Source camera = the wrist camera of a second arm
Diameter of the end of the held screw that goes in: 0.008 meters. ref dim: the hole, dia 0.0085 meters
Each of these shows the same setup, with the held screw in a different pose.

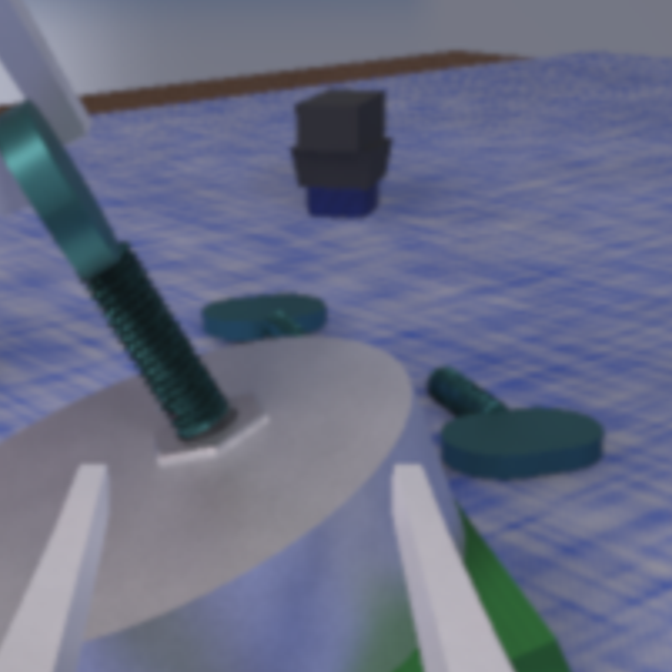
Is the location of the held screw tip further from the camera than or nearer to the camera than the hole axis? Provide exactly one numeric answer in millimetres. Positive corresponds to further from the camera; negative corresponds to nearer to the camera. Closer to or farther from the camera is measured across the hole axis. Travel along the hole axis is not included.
0

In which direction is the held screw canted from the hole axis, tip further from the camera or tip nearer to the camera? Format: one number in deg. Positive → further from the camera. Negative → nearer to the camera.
-2

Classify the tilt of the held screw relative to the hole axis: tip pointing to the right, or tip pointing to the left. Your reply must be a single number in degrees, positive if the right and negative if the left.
9
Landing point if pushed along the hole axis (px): (206, 424)
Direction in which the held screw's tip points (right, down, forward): [0.50, 0.82, 0.28]
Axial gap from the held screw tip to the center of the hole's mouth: 1 mm

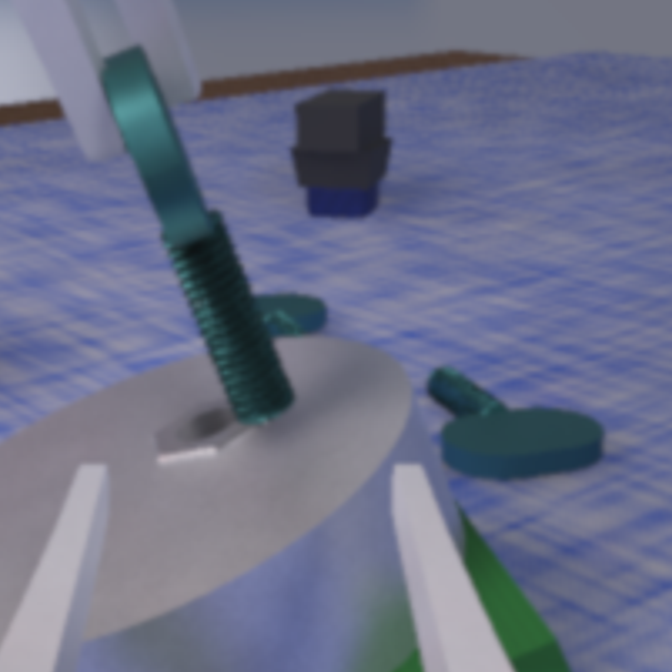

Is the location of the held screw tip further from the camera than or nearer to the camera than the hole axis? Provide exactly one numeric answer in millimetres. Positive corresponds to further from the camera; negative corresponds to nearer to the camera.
-9

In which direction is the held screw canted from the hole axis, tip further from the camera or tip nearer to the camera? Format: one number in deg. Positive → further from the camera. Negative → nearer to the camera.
0

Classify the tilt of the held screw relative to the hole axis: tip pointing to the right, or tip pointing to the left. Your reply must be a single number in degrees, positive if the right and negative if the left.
0
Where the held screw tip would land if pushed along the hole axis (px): (274, 428)
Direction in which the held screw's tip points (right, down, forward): [0.36, 0.88, 0.32]
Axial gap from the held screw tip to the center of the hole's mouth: 3 mm

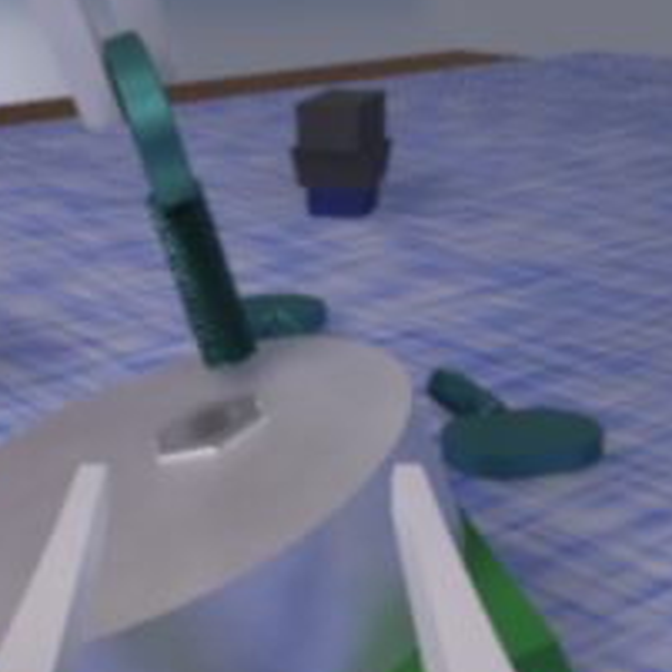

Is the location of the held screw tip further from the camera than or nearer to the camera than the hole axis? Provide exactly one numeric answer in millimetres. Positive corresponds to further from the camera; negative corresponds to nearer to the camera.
14

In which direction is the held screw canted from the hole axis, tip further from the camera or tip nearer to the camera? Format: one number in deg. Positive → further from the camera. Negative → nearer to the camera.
1

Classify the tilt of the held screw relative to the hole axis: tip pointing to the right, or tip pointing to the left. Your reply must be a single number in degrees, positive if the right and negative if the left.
-3
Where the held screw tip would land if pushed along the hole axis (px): (236, 371)
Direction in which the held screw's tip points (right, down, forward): [0.31, 0.89, 0.33]
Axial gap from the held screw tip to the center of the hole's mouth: 2 mm

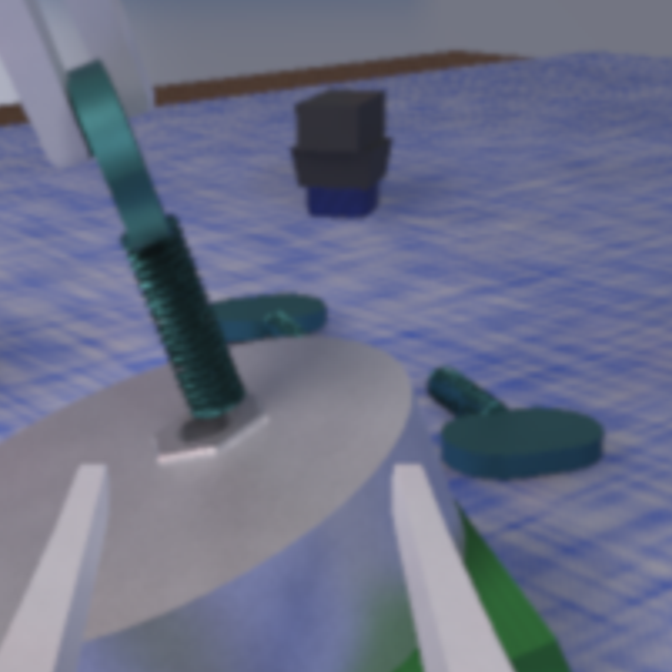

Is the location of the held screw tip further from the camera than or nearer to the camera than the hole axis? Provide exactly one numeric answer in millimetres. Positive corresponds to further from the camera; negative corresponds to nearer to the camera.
1

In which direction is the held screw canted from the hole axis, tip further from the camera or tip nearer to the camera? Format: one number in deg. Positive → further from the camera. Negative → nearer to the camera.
0

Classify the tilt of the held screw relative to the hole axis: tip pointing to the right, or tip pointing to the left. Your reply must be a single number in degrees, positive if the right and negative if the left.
-1
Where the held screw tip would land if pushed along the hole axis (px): (223, 415)
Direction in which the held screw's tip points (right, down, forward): [0.34, 0.88, 0.32]
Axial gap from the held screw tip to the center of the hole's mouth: 2 mm

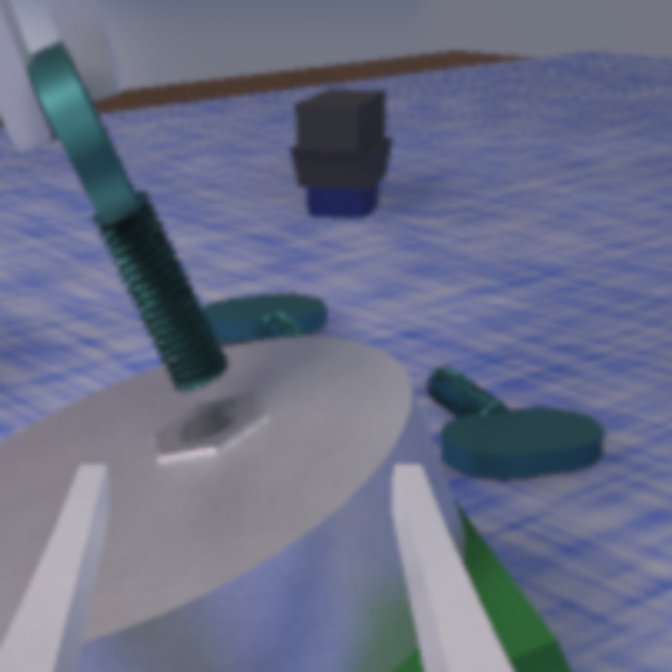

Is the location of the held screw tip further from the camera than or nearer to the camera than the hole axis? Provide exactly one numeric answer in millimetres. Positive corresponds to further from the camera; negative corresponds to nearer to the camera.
3

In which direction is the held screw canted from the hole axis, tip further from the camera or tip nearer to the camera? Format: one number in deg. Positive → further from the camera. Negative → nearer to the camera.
-1

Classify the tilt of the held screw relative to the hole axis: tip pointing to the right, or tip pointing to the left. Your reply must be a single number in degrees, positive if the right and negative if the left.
3
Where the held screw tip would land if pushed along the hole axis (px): (216, 410)
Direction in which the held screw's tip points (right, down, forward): [0.40, 0.86, 0.31]
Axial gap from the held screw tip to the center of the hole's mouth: 5 mm

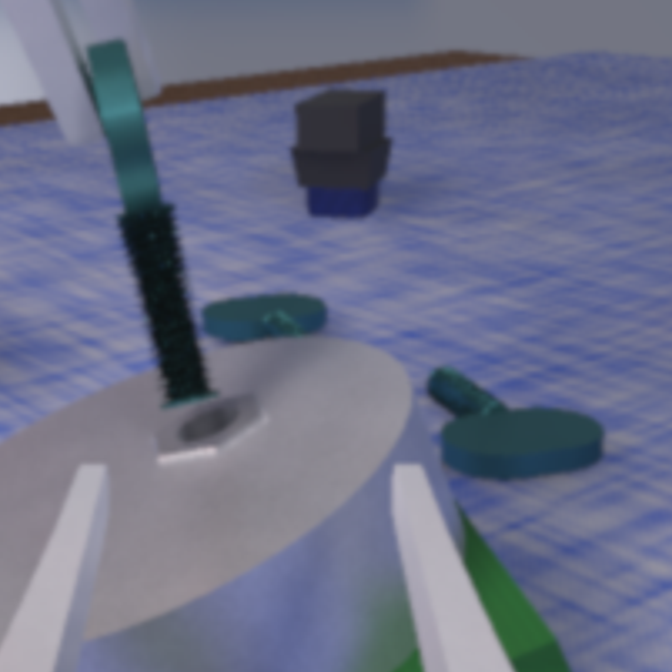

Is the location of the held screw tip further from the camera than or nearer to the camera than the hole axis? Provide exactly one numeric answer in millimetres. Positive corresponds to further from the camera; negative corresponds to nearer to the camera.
-2

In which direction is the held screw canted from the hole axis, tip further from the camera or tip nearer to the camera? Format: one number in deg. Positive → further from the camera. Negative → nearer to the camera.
-19

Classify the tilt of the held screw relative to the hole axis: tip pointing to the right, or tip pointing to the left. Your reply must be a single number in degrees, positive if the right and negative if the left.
-10
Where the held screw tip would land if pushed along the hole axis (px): (202, 431)
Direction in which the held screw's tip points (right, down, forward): [0.23, 0.97, -0.01]
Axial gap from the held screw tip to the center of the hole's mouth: 4 mm
